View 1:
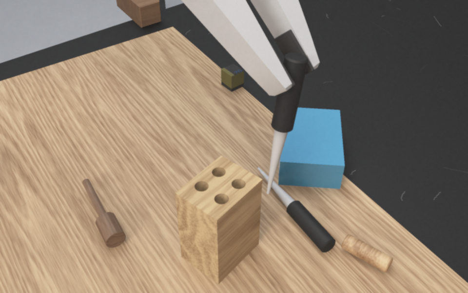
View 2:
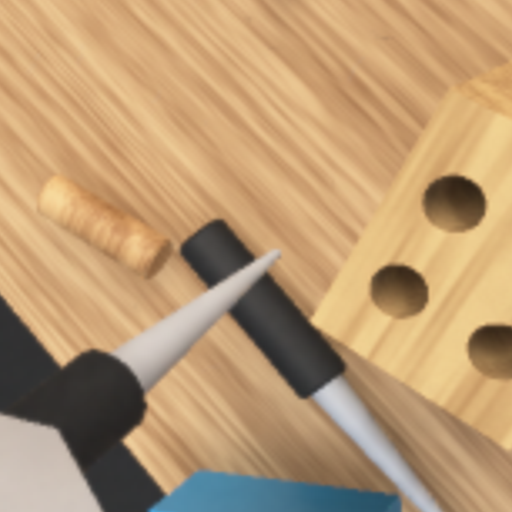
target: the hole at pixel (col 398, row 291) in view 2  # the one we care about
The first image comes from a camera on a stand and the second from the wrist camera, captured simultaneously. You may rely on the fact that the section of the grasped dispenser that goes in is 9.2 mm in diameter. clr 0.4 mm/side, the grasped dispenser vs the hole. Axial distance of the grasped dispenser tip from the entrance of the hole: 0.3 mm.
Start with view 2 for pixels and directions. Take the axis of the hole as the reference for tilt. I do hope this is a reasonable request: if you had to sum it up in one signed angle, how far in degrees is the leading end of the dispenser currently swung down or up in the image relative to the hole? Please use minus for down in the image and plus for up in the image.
+10.9°
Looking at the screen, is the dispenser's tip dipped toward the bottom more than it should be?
No
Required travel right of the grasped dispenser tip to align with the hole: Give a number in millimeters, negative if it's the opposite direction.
+21.9
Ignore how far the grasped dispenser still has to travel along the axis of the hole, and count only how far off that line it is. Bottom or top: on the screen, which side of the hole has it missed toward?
top
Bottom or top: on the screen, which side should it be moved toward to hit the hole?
bottom
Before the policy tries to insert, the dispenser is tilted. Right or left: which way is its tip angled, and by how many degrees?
Right, 4.2 degrees
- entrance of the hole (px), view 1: (238, 183)
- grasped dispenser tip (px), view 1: (268, 193)
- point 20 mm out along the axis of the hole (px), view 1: (238, 163)
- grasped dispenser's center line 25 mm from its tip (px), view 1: (274, 163)
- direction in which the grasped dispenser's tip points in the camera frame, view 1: [-0.13, 0.83, 0.54]
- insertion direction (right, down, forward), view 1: [0.00, 0.74, 0.67]
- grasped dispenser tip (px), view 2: (276, 253)
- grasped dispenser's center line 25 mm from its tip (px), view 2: (205, 311)
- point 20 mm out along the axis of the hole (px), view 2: (357, 323)
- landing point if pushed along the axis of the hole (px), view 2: (277, 253)
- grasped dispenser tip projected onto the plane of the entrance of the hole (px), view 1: (267, 193)
